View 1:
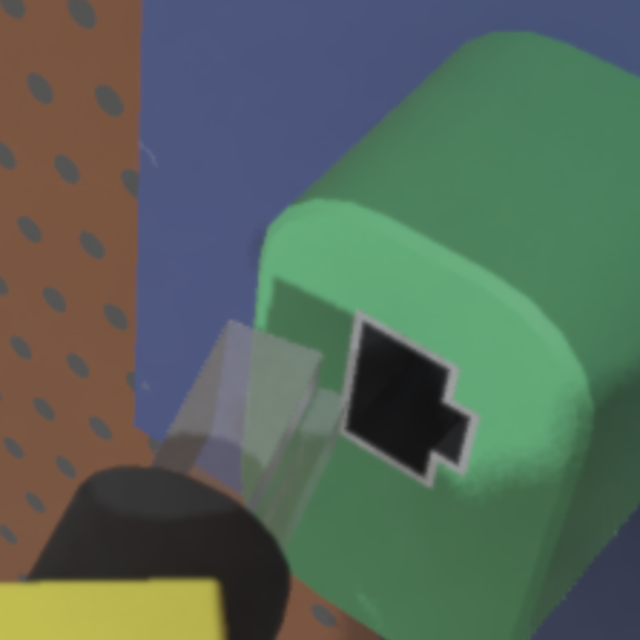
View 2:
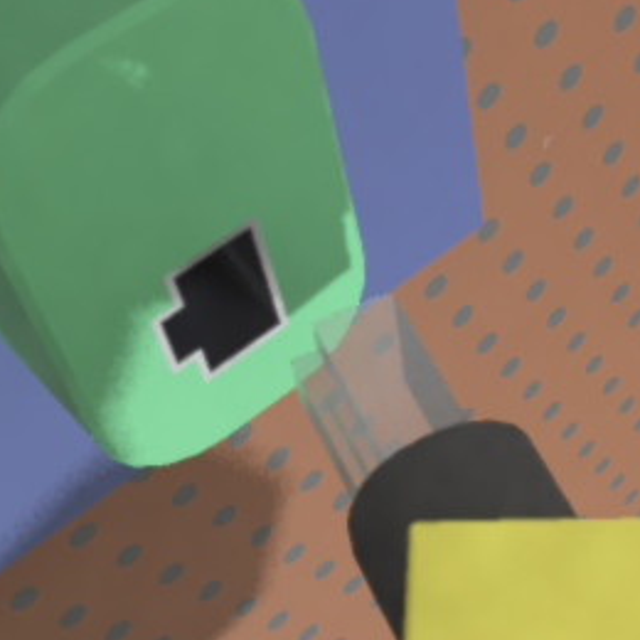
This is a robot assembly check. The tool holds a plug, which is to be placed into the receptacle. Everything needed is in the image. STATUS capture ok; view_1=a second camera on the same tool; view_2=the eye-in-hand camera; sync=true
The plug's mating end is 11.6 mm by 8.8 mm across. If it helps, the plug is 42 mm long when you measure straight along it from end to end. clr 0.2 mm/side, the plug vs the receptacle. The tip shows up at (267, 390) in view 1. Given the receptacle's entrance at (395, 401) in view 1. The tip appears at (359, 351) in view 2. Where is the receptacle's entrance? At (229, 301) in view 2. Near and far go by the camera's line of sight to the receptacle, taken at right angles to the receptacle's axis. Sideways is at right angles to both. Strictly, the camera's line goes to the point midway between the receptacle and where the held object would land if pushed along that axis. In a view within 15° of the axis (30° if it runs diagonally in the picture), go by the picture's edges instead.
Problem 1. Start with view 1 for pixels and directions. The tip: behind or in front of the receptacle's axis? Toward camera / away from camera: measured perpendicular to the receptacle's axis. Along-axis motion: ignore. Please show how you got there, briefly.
View 1: tip at (267, 390), receptacle at (395, 401)
View 2: tip at (359, 351), receptacle at (229, 301)
Let g be the gap along the axis, d the offset away from view 1's camera, and s the offset to the right in view 1
s ≈ -6.8 mm
In view 1 it looks 5.3 mm out along the axis: 0.81 g + 0.58 d + 0.02 s = 5.3
In view 2 it looks 9.7 mm out along the axis: 0.8 g - 0.47 d - 0.38 s = 9.7
Solving: g = 7.9 mm, d = -1.7 mm
Final answer: In front

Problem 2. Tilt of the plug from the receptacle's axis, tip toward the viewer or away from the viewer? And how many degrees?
Away, 6°

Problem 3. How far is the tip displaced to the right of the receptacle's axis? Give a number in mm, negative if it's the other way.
-6.8

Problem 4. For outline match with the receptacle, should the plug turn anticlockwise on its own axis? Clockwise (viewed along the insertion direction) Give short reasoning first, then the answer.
Across its tip, its midline runs from (207, 368) to (328, 412)
Matched to the receptacle, that would run from (207, 370) to (328, 410)
So it's rolled about 3° clockwise
Final answer: Yes

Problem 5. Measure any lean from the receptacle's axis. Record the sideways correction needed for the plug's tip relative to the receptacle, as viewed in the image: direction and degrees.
Right, 14°

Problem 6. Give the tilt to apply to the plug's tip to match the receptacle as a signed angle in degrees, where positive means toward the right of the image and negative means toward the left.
+14°
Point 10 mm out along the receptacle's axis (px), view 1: (311, 489)
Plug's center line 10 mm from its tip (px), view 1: (211, 498)
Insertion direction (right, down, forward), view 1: [0.65, -0.62, 0.44]
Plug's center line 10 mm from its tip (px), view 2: (411, 446)
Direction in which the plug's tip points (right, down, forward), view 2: [-0.46, -0.74, 0.49]
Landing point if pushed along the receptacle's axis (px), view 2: (297, 294)
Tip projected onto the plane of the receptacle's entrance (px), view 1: (334, 322)
